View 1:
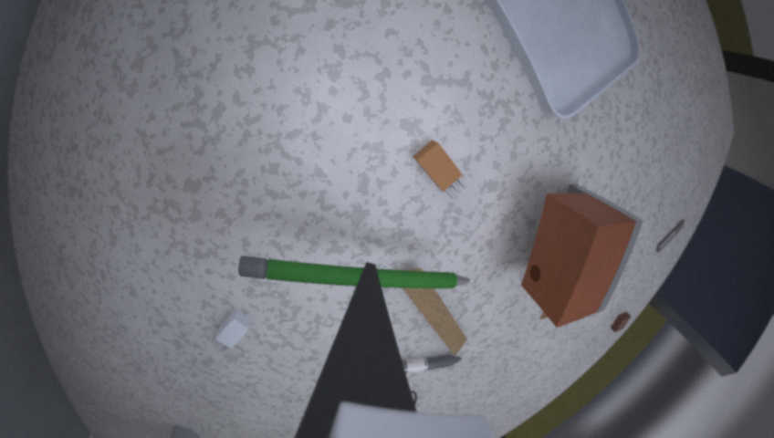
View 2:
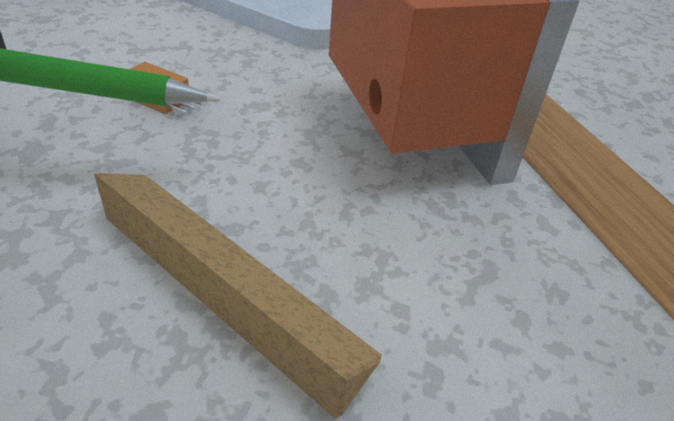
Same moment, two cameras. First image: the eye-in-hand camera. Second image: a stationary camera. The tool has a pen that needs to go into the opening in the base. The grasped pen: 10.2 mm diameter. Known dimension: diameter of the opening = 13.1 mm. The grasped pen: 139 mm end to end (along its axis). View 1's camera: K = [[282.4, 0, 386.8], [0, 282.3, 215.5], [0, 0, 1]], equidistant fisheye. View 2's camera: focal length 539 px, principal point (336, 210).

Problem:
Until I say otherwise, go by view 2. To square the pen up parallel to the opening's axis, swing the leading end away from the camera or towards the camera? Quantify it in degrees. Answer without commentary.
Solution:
away, 9°
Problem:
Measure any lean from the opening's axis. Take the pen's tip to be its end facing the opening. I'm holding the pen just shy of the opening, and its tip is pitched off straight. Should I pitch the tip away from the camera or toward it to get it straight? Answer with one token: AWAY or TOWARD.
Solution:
AWAY
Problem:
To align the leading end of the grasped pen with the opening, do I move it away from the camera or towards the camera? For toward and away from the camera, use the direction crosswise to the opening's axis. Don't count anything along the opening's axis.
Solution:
towards
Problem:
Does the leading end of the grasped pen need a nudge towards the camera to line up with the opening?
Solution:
yes
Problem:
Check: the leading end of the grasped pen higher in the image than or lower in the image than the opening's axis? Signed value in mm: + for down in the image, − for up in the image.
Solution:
-4
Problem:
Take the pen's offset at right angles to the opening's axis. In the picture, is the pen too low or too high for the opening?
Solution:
It's too high in the picture.
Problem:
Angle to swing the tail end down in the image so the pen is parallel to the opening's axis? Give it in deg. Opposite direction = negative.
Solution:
+14
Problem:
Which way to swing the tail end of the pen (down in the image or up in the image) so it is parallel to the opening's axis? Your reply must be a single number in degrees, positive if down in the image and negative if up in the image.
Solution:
+14
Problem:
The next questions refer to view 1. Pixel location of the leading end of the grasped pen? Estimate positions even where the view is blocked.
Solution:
(473, 280)
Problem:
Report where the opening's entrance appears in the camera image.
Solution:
(535, 273)
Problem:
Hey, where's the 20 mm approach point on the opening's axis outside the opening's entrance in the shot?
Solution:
(514, 277)
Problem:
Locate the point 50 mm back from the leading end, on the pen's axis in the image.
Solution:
(406, 279)
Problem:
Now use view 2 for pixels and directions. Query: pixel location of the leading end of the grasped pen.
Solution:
(220, 99)
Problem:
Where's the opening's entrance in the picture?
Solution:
(375, 96)
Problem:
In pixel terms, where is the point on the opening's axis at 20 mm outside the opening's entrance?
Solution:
(322, 101)
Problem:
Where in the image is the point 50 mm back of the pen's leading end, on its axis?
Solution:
(65, 75)
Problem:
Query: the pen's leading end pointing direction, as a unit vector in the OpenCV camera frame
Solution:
[0.98, 0.13, 0.16]
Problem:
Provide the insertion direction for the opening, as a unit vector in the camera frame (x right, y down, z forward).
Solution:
[0.95, -0.14, 0.27]
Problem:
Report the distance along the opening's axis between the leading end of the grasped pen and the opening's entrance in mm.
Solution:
55 mm
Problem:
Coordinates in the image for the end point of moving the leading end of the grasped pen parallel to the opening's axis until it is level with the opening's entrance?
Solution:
(371, 86)
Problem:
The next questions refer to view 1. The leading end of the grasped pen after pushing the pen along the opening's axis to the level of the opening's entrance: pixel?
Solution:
(538, 270)
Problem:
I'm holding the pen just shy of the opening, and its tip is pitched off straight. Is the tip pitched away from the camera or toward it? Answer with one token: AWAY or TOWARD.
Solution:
AWAY
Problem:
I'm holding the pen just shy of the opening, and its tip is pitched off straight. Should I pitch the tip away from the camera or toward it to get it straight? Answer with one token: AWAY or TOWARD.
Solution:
TOWARD
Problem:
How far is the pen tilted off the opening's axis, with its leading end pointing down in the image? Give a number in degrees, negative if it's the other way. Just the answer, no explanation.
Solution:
+6
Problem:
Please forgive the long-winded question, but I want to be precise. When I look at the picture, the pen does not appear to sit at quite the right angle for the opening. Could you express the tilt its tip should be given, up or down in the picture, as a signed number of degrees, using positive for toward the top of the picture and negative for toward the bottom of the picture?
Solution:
+6°
